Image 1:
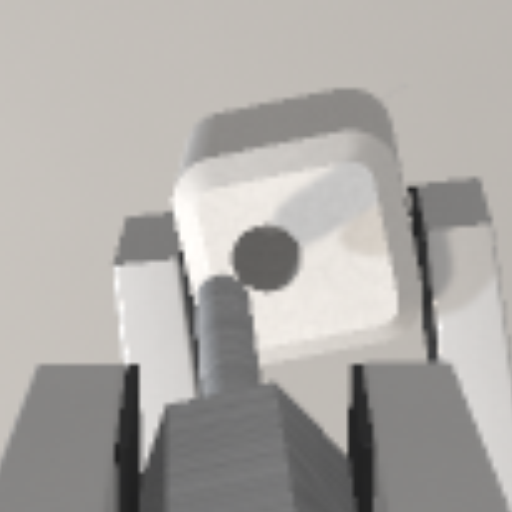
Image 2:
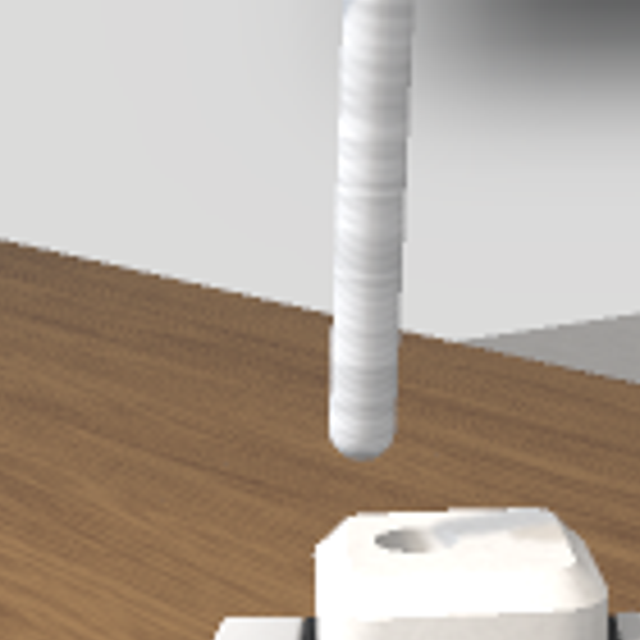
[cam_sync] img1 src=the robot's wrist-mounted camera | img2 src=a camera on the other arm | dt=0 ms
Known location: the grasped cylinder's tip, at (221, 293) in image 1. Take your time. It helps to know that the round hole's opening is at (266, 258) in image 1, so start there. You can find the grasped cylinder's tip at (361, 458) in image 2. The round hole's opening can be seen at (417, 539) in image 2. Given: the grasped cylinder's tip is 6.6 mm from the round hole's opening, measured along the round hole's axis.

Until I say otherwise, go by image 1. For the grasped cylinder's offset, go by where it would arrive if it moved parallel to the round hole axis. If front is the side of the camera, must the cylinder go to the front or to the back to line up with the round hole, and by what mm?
To the front, 2 mm.
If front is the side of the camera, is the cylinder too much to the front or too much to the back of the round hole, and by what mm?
Too much to the back, 2 mm.
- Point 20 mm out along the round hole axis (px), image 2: (411, 275)
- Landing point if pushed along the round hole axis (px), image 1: (224, 272)
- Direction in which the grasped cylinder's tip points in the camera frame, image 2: [-0.05, 0.94, 0.34]
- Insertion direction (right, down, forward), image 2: [0.01, 0.95, 0.32]
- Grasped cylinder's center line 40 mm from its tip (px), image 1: (238, 461)
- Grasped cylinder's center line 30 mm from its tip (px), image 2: (377, 41)
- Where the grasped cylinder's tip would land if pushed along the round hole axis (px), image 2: (363, 544)
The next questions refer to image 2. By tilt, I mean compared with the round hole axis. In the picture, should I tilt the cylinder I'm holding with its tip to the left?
No
